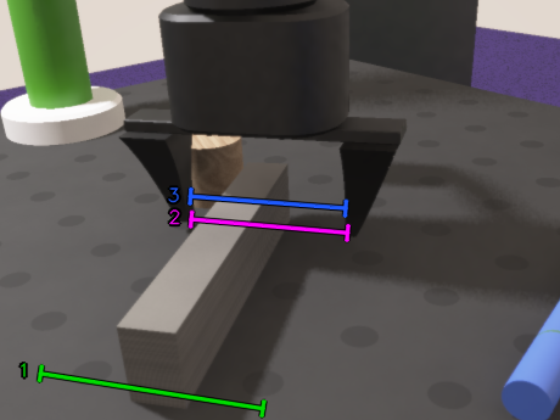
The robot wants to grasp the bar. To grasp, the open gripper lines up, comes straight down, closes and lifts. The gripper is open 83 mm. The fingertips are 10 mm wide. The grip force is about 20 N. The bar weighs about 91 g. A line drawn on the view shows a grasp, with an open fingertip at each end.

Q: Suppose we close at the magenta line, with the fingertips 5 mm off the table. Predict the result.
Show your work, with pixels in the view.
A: Open fingertips: (191, 219) and (347, 232)
Way in: clear.
The fingers overlap it by 26 mm from their tips.
Width at the pads: 20 mm
Once gripped, the pads press on it head-on.
Weight: about 91 g
Center of mass: (223, 261), 58 mm horizontally from the middle of where it's gripped
The pads can hold that.
Answer: It's held firmly, and lifts cleanly.
